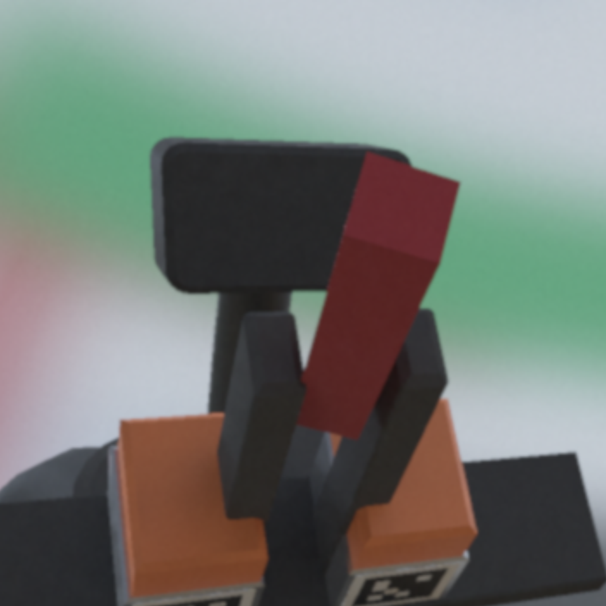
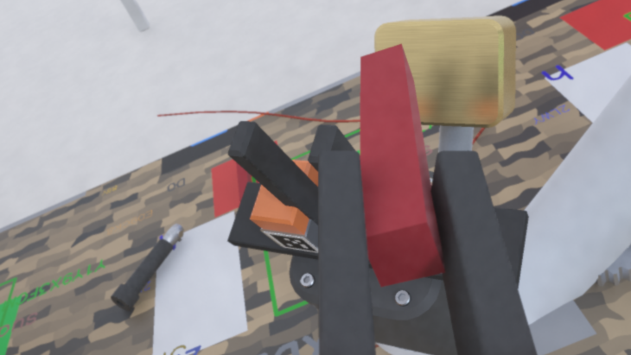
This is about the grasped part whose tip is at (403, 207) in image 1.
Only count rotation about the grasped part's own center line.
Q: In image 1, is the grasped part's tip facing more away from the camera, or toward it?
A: toward
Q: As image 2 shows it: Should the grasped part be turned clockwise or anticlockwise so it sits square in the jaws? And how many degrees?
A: 21° clockwise
